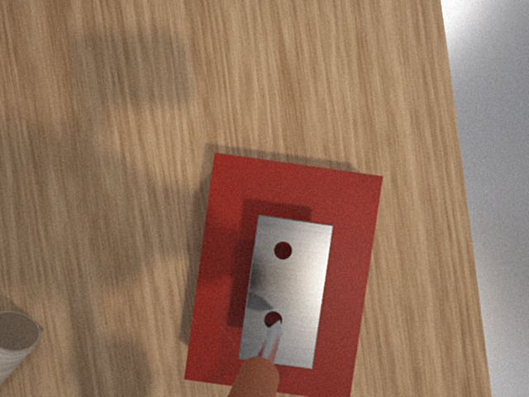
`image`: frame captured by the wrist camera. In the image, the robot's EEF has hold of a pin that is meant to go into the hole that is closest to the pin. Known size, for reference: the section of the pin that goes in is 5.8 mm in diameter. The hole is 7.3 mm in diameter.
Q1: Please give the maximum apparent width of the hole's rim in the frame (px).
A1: 18 px
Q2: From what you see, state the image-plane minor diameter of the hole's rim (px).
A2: 18 px
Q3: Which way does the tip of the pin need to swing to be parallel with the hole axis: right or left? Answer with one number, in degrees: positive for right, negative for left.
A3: -14
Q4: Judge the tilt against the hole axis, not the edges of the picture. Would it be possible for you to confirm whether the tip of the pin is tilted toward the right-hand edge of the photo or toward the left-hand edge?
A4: It is tilted toward the right-hand edge.
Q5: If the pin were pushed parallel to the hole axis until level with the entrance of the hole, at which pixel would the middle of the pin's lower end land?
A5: [278, 314]
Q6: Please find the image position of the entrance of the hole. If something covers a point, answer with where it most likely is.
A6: [273, 320]
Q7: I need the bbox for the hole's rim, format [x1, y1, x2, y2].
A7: [264, 311, 282, 329]
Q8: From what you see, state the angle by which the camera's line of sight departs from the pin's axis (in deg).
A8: 31 degrees
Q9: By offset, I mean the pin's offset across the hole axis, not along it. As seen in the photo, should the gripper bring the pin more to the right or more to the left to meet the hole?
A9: It should bring it more to the left.
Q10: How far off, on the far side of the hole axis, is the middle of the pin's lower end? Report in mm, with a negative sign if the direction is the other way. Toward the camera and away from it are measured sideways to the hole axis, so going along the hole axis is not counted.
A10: -2.3
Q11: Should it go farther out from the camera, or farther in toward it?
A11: Farther out from the camera, 2.3 mm.
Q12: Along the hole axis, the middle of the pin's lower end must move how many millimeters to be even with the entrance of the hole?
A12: 6.7 mm
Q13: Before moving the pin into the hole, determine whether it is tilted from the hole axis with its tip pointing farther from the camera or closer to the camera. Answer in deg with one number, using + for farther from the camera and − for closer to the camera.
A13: -4
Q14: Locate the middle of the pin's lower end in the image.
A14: [279, 321]
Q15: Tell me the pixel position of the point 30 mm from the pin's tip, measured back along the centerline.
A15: [259, 376]
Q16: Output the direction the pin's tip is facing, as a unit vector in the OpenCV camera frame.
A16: [0.24, -0.12, 0.96]
